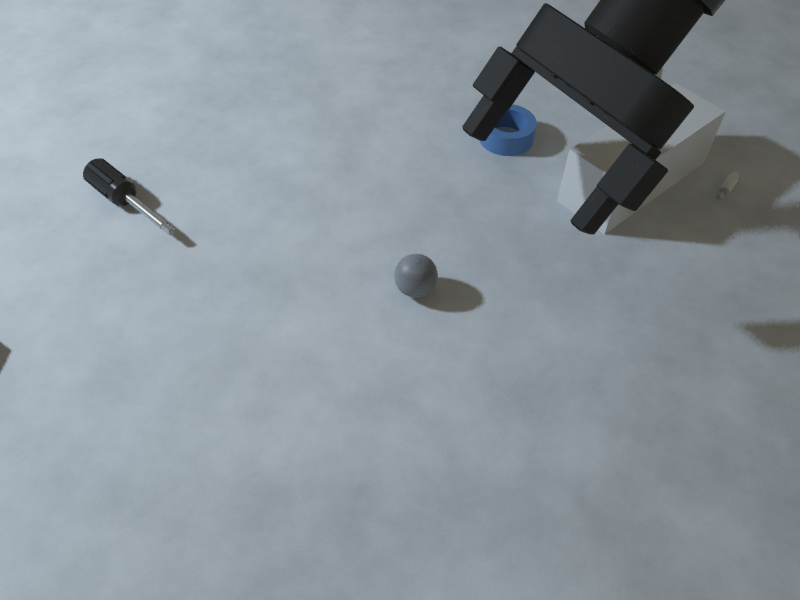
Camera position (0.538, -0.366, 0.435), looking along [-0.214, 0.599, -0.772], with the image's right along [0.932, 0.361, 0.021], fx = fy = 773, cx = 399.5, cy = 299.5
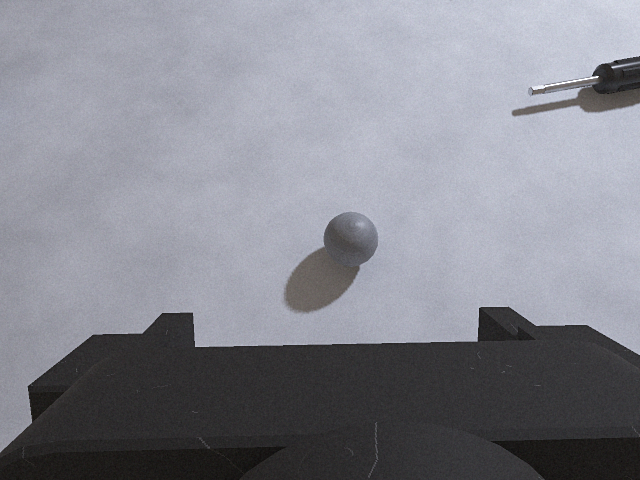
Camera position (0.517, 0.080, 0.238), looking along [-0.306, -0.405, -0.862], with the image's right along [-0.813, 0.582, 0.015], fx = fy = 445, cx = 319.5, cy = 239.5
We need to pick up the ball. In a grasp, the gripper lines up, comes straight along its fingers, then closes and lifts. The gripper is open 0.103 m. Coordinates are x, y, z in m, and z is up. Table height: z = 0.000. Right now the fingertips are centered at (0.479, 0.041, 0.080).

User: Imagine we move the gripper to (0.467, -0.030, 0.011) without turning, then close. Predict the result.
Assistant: A finger hits the ball on the way in.

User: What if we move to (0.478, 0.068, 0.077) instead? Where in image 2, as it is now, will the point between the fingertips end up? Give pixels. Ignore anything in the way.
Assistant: (387, 394)

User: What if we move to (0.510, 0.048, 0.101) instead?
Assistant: (270, 385)

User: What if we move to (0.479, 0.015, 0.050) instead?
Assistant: (299, 308)
